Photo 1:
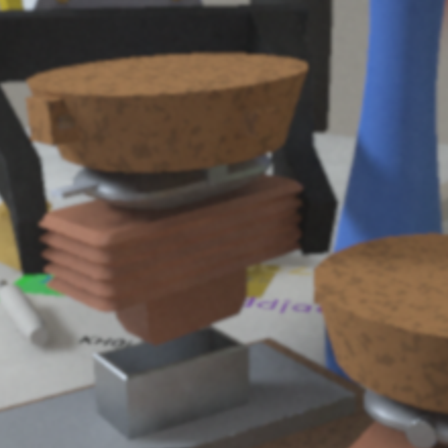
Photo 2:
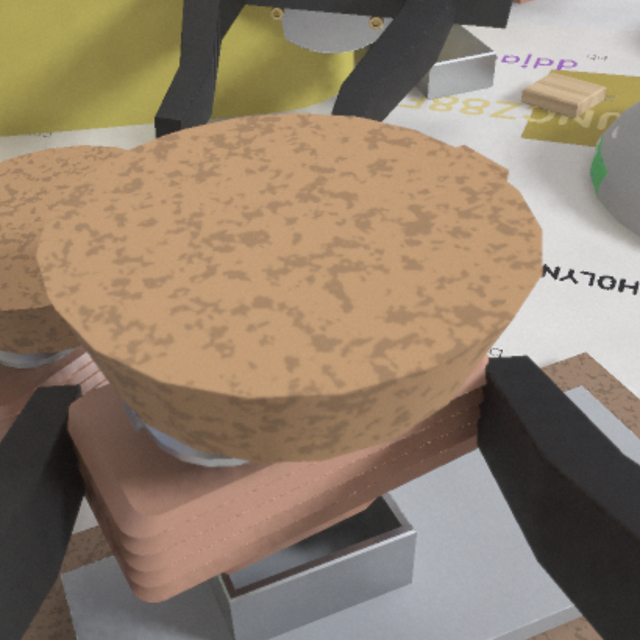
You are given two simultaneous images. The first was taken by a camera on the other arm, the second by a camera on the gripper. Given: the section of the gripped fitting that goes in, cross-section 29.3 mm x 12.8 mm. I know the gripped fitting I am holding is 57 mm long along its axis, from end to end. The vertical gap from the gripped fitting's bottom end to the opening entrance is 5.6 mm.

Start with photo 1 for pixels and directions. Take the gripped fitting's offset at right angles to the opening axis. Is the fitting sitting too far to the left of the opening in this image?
No
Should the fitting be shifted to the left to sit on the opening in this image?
Yes
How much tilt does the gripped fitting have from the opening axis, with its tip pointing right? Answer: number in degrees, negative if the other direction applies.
2
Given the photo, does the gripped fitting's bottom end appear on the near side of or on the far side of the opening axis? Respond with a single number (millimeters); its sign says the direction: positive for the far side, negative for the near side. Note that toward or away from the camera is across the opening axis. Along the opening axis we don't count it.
2.4
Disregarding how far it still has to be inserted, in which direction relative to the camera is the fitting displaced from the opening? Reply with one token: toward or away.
away
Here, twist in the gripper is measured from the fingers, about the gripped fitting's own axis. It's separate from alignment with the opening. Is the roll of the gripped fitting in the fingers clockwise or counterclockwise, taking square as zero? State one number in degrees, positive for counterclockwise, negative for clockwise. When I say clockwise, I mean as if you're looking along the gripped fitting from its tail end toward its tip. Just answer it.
28
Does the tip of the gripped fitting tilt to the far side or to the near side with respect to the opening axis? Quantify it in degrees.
Far side, 1°
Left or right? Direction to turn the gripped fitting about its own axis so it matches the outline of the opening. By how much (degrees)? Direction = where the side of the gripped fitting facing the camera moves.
Left, 7°
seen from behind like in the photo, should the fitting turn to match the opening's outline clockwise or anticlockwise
clockwise
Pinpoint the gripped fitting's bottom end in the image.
[183, 323]
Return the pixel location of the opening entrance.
[171, 349]
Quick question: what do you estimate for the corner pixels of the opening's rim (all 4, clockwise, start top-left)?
[102, 354], [209, 327], [239, 344], [129, 374]
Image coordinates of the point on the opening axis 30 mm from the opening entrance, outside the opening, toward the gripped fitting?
[168, 225]
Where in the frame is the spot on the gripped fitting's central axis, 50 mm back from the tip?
[169, 105]
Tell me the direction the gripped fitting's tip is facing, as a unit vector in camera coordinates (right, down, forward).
[0.05, 0.90, 0.43]
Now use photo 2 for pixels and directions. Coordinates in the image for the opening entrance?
[302, 525]
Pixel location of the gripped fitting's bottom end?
[281, 515]
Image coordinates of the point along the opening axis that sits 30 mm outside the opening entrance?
[296, 402]
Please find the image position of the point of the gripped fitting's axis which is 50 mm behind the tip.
[279, 268]
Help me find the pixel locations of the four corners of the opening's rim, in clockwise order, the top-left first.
[206, 525], [363, 468], [402, 526], [235, 589]
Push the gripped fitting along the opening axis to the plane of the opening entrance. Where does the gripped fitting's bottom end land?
[283, 536]
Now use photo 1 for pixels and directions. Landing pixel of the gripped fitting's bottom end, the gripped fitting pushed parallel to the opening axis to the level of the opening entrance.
[184, 345]
